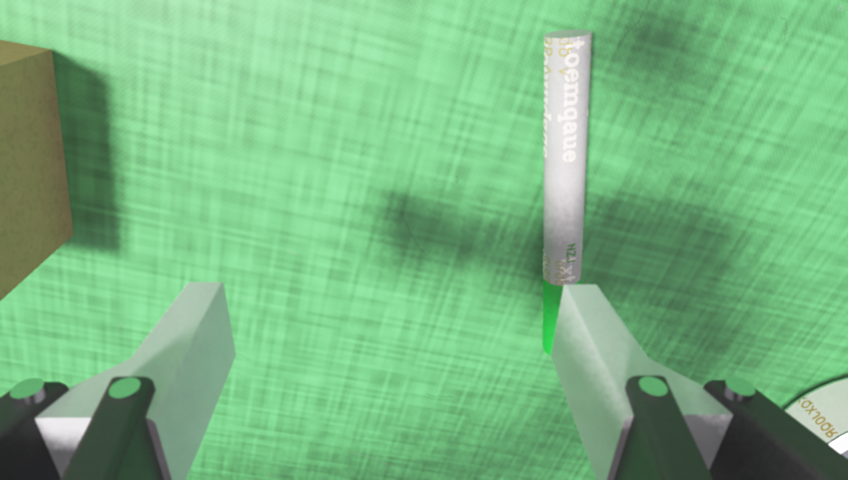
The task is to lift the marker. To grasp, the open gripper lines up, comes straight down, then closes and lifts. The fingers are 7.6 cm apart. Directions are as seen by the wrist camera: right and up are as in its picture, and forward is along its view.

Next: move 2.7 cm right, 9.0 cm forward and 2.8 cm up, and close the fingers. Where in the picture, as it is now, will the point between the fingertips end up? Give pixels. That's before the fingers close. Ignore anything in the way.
(474, 218)

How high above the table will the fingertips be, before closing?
1.2 cm

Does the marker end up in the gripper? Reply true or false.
false

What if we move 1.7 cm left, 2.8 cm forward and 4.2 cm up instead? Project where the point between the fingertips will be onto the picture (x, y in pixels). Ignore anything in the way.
(342, 160)

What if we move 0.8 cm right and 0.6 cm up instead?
(429, 294)
